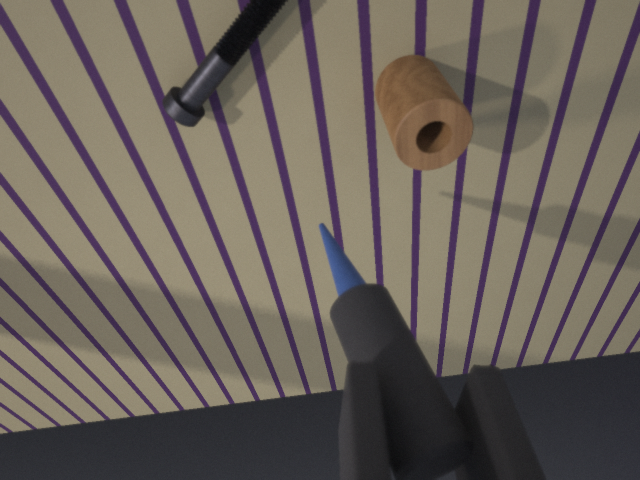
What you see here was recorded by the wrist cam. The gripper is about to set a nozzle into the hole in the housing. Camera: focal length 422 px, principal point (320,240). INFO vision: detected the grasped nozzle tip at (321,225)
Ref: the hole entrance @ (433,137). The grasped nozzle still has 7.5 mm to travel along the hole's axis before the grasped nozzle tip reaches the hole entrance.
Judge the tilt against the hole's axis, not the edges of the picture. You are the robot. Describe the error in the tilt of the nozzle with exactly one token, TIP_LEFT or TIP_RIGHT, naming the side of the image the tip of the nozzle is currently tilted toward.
TIP_LEFT

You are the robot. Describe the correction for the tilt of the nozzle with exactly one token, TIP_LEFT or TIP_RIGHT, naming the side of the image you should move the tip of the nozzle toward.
TIP_RIGHT

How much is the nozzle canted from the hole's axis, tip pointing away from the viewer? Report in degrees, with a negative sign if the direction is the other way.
-4

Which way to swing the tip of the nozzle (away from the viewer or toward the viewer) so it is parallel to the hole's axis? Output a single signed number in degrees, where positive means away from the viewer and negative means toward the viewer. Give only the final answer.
4

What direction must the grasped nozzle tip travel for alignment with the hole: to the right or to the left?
Right

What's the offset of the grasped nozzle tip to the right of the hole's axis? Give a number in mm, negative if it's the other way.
-37.3

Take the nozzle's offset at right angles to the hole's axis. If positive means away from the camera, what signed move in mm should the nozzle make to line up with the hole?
-13.0 mm
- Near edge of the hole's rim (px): (431,121)
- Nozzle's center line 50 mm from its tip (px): (390,370)
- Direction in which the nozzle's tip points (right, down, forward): [-0.29, -0.65, 0.70]
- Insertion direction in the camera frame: [-0.06, -0.67, 0.74]
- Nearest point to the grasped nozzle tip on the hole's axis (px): (441,151)
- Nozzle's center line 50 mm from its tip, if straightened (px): (337,379)
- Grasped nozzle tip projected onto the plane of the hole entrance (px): (319,209)
